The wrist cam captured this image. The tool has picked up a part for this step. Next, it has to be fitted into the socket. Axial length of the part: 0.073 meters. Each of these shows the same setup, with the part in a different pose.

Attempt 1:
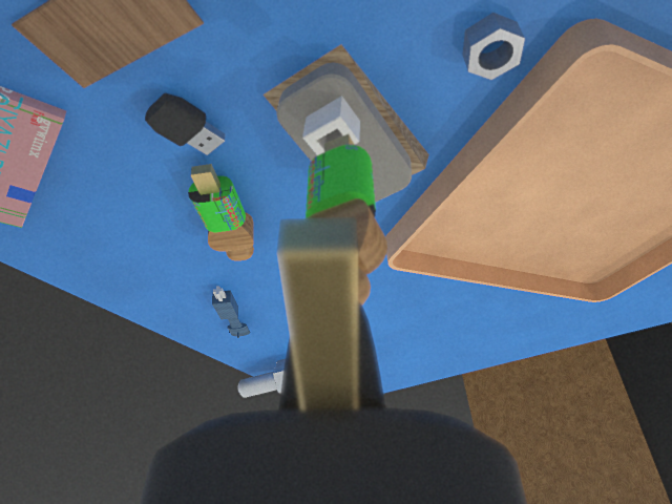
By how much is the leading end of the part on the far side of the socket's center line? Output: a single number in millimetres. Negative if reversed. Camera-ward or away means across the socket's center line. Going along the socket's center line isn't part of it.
-5.9

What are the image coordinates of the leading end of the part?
(339, 144)

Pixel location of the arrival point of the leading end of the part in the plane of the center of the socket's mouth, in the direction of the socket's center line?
(341, 127)

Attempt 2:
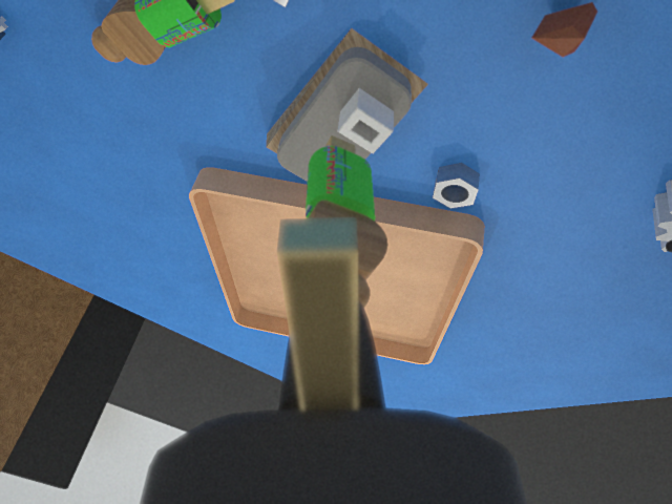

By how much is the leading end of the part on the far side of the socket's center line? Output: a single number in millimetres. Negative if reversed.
-4.7

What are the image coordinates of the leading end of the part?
(339, 145)

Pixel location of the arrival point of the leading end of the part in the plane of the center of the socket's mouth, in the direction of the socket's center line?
(343, 118)

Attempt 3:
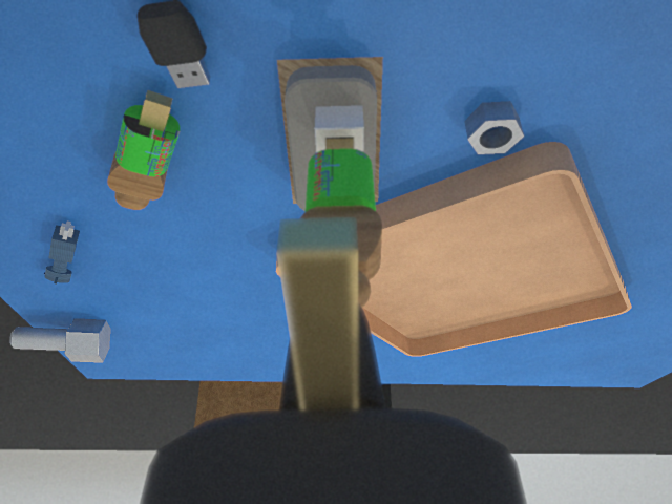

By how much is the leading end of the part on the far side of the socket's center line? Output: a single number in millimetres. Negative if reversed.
0.0

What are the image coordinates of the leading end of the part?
(339, 144)

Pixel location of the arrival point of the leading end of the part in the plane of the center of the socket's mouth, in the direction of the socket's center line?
(339, 144)

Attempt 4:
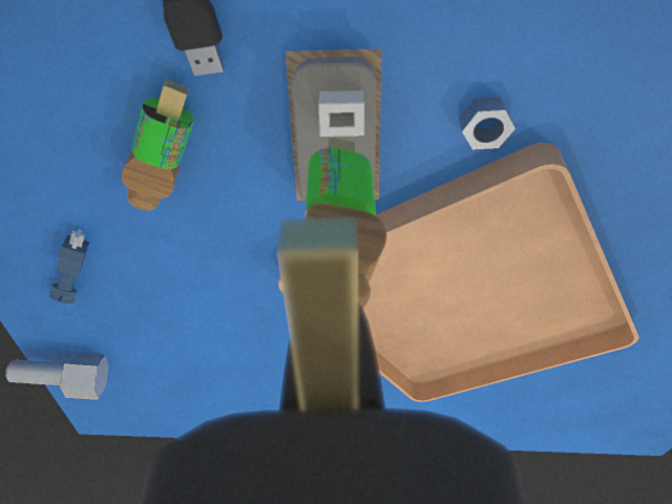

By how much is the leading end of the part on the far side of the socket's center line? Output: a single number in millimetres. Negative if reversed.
2.6

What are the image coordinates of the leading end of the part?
(339, 145)

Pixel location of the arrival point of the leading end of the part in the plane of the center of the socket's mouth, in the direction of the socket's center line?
(340, 126)

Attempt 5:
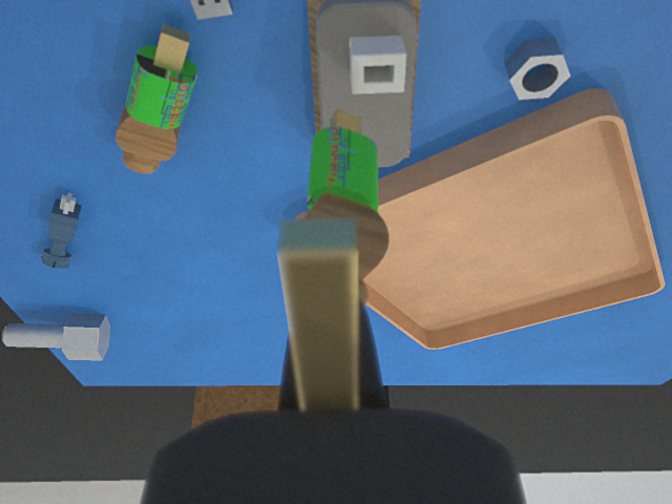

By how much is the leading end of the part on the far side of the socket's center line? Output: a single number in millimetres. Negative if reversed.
12.5

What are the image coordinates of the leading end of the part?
(345, 118)

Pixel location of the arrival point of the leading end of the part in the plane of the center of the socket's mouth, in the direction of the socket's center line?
(345, 116)

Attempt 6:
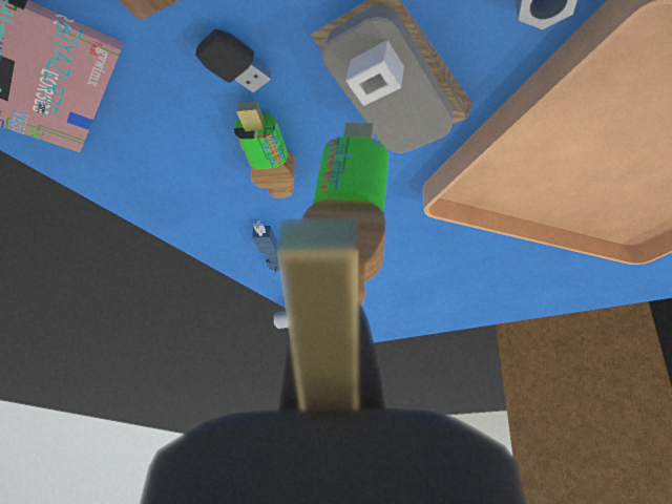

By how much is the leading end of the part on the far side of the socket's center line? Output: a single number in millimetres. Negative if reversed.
-2.3

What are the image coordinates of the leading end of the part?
(359, 128)

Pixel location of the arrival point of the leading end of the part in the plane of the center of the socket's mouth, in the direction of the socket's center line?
(370, 78)

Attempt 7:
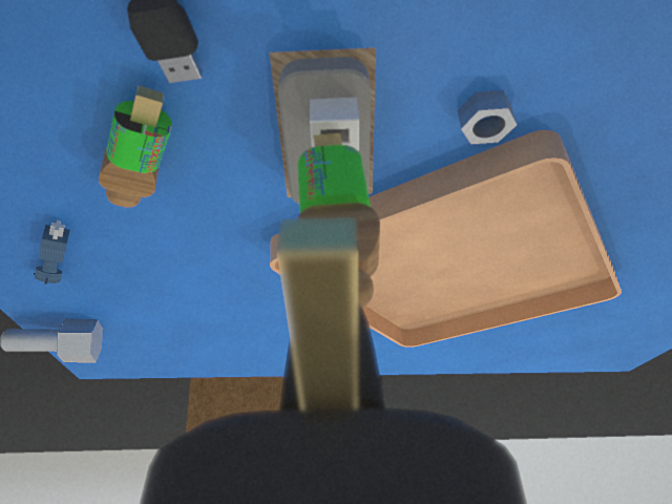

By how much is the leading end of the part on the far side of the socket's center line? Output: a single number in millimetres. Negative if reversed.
0.3

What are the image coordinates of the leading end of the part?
(327, 140)

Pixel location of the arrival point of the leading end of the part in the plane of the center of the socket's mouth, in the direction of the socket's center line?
(327, 137)
